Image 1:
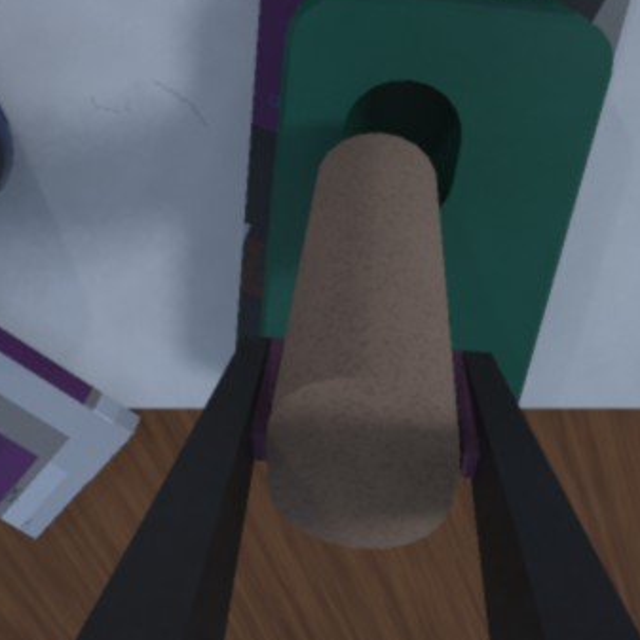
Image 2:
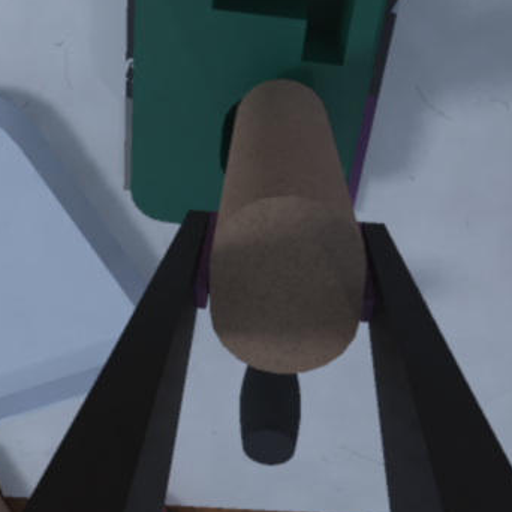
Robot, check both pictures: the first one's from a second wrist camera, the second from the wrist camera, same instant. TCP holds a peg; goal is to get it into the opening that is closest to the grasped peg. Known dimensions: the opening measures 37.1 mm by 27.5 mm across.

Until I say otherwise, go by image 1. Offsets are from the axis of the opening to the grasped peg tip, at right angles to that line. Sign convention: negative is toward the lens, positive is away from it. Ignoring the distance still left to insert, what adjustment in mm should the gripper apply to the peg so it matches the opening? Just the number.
-7.9

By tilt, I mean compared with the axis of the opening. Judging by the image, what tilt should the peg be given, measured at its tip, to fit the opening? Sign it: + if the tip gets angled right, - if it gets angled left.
-2°

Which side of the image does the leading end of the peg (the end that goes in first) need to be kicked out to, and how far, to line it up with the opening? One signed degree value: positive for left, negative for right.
2°

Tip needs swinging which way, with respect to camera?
Away from the camera.

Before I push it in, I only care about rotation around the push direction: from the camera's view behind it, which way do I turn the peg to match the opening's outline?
Clockwise

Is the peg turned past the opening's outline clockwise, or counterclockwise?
counterclockwise

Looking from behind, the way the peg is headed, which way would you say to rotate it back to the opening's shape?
Clockwise.

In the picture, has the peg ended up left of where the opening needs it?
Yes

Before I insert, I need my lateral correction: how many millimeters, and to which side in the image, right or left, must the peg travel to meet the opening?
6.0 mm, right
